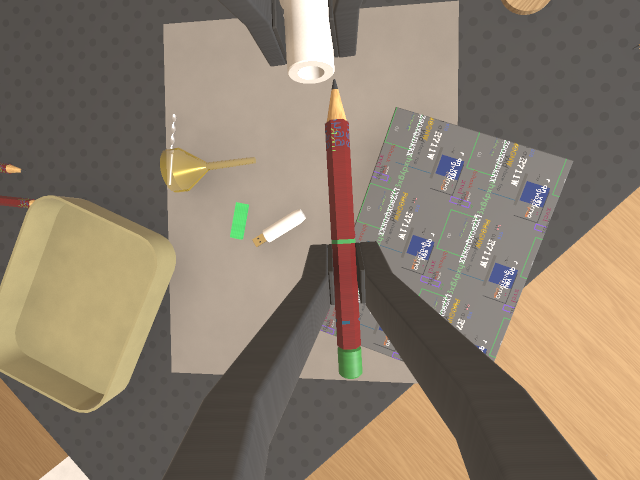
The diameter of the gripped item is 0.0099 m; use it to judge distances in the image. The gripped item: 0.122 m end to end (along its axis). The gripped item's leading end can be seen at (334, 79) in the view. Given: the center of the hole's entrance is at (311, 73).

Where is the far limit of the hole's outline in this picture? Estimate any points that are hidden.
(311, 79)

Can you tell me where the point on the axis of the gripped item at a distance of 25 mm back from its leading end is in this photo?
(337, 140)

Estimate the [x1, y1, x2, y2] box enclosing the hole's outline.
[297, 66, 324, 79]

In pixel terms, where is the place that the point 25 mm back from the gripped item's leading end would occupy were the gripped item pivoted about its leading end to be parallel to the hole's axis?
(337, 140)

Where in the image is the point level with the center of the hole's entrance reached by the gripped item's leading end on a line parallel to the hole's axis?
(333, 68)

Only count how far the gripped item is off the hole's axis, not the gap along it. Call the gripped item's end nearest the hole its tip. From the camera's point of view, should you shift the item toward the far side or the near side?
The far side

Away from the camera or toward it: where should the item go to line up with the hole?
Away from it

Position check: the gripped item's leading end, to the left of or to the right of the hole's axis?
right
